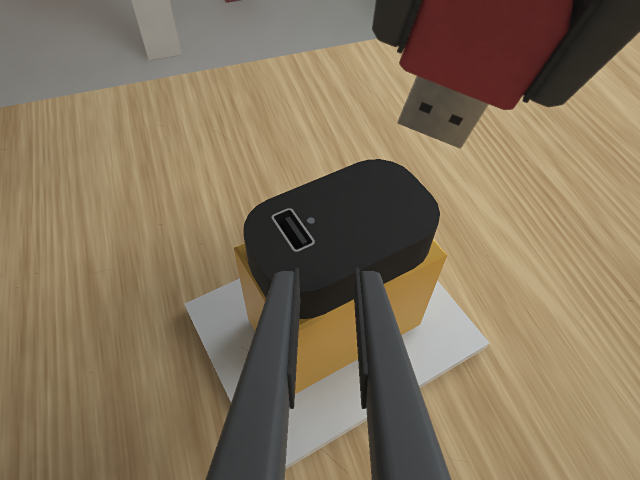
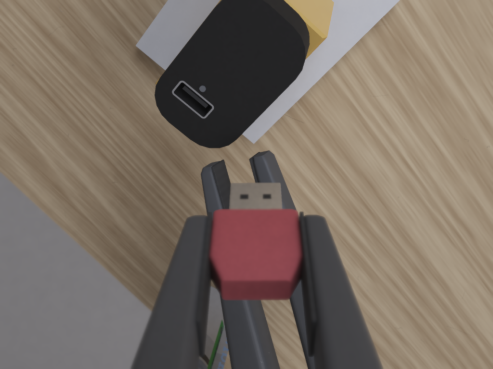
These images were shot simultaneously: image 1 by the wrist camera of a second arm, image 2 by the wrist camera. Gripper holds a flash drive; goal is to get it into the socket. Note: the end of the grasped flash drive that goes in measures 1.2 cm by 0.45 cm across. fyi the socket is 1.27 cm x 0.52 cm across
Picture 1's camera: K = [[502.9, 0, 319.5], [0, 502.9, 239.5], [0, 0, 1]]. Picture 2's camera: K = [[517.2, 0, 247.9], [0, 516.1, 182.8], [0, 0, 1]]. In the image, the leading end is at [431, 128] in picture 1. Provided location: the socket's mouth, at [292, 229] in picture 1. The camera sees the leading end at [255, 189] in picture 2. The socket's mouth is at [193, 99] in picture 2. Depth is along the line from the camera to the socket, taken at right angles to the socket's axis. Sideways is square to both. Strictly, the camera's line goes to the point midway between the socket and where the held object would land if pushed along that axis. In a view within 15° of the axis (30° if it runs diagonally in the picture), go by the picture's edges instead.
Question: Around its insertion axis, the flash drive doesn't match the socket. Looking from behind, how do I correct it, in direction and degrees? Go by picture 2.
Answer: Clockwise by 40°

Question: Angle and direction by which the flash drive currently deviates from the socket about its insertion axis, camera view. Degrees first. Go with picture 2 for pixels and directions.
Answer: 40° counterclockwise

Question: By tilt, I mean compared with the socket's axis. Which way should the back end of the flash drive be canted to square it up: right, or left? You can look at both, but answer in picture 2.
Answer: It should be canted left.
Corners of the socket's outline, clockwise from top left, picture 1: [272, 216], [290, 209], [313, 242], [295, 250]
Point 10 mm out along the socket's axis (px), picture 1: [291, 204]
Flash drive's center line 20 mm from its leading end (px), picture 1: [481, 32]
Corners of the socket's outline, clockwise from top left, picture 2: [182, 81], [213, 107], [203, 117], [173, 92]
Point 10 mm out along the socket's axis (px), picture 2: [184, 113]
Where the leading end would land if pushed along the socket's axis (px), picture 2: [280, 112]
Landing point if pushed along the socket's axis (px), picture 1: [395, 267]

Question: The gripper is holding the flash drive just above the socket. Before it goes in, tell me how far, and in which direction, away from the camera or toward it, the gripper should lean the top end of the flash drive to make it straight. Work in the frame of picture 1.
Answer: 6 degrees, away from the camera

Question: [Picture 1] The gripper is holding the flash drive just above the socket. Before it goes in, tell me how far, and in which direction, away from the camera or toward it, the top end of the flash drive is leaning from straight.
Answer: 6 degrees, toward the camera
